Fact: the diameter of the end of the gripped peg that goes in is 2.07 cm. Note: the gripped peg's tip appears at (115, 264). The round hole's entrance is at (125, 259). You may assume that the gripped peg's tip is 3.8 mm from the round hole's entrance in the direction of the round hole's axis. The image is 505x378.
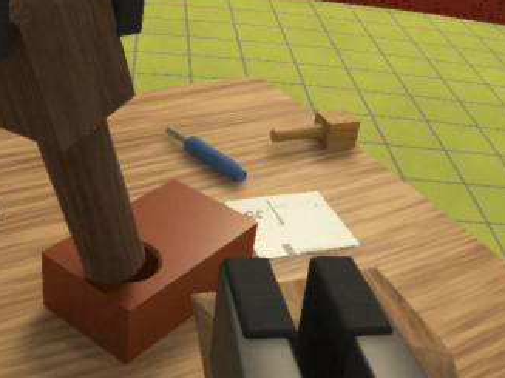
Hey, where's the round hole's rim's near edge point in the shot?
(124, 280)

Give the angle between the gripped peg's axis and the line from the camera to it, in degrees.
46°

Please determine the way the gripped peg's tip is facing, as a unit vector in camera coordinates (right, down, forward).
[0.25, 0.73, 0.64]

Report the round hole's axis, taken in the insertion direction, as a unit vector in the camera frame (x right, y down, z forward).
[-0.01, 0.82, 0.57]

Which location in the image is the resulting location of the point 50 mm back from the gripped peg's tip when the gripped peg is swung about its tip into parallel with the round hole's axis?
(120, 129)

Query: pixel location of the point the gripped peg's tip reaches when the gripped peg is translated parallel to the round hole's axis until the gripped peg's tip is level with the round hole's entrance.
(115, 273)

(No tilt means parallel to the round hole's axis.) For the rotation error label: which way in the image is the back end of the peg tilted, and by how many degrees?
Left, 15°

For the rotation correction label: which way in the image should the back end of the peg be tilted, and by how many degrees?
Right, 15°

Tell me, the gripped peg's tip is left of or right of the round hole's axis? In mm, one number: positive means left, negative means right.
3

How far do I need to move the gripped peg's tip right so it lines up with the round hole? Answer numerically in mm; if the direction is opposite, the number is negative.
3

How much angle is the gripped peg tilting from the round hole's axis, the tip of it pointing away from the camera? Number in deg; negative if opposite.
7

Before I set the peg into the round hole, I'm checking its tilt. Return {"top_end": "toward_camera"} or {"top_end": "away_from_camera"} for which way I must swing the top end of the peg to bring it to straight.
{"top_end": "away_from_camera"}

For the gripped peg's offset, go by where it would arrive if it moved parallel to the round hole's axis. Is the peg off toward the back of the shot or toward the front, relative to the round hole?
Toward the front

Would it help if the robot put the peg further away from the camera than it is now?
Yes
